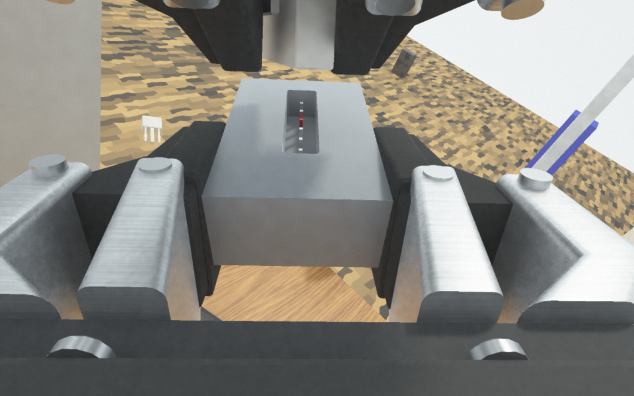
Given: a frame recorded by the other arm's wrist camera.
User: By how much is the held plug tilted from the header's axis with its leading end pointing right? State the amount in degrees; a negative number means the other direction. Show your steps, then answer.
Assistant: Leading end at [289, 62]
10 mm back along its center line: [291, 4]
If it were straight, that would be at [290, 5]
The difference has a component of 1.0 px right
At about 5.66 px/mm, that's 1.0 / 5.66 = 0.2 mm
Its rear end leans asin(0.2 / 10) = 1° that way, so its leading end points left
=> -1
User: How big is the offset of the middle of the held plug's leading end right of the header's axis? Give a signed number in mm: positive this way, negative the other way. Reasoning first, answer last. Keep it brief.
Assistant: Leading end at [289, 62], header at [301, 117]
Gap along the axis ≈ 12.0 mm
Pushed straight in, it lands at [289, 119]
Its miss has a component of 11.8 px left
Scale that way ≈ 4.74 px/mm
Offset = 11.8 / 4.74 = 2.5 mm
=> -2.5
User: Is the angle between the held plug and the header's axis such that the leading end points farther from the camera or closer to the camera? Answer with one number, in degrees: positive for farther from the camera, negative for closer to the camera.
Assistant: -16
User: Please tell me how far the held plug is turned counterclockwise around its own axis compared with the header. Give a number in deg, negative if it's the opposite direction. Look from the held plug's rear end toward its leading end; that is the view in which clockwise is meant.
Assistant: 18
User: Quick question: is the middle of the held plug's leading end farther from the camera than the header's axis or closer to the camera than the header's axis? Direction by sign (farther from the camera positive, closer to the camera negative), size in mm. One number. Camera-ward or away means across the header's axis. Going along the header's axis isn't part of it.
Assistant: -1.3
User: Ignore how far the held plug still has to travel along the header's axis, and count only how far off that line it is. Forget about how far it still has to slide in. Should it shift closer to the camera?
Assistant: No
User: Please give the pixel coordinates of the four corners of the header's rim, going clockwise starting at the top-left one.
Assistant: [287, 89], [316, 90], [319, 153], [281, 152]
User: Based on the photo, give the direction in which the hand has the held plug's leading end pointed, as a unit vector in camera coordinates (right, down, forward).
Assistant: [-0.06, 0.92, 0.39]
